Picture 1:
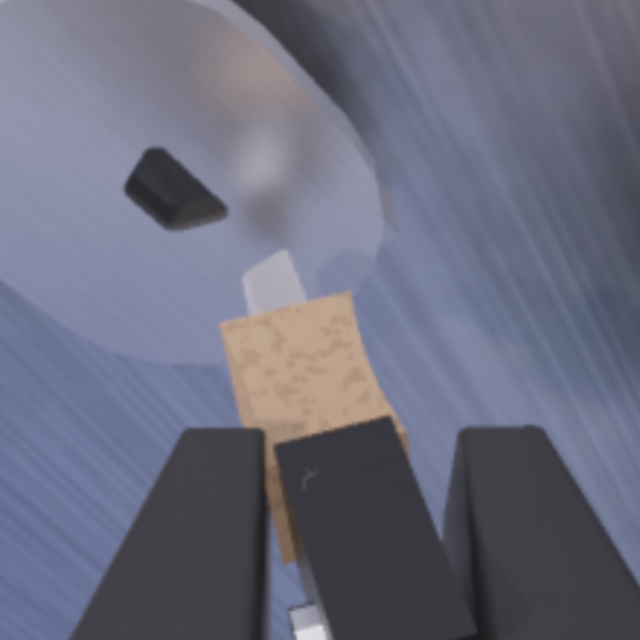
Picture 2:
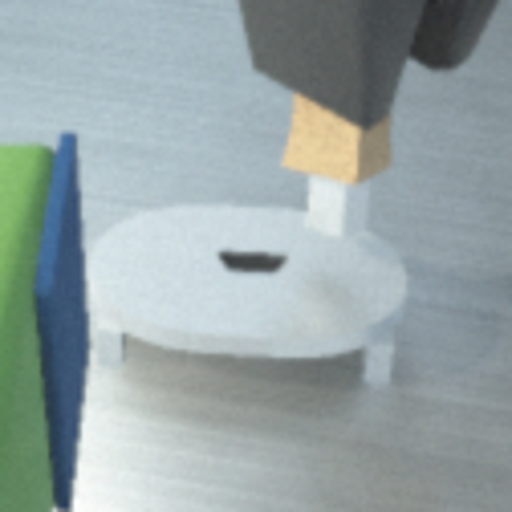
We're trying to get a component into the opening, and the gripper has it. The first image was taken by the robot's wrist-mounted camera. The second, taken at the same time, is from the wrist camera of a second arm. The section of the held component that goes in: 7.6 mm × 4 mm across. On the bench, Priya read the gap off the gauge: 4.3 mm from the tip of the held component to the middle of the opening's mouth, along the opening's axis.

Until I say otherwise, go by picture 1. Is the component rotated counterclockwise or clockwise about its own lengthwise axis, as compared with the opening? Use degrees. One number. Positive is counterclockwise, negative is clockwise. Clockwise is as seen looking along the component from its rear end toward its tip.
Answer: -30.7
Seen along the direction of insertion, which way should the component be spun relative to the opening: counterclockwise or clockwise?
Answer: It should be spun counterclockwise.
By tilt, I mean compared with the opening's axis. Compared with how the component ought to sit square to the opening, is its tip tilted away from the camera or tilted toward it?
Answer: Away from the camera
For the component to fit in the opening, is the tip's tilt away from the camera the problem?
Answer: Yes
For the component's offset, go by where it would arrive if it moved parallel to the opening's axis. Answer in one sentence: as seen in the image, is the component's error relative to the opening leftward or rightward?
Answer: Its error is rightward.
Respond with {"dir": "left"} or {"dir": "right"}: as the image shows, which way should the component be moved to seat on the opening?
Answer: {"dir": "left"}
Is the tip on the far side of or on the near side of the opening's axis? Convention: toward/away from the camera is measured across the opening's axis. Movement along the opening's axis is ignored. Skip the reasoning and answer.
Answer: Far side
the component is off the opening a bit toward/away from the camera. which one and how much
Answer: away, 6.3 mm
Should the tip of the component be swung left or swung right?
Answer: It should be swung right.
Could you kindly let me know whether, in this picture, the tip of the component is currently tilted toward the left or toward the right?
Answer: The tip is tilted toward the left.
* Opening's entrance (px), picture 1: (170, 195)
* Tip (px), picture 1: (270, 290)
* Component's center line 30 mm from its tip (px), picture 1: (370, 582)
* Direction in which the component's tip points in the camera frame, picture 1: [-0.24, -0.70, 0.67]
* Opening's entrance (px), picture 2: (252, 263)
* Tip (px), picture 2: (331, 228)
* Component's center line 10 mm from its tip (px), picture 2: (339, 151)
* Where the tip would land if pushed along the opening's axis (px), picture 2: (328, 259)
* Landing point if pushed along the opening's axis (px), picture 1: (267, 252)
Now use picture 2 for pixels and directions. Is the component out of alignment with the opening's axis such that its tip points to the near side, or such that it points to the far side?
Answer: Near side
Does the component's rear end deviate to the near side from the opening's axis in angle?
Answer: No
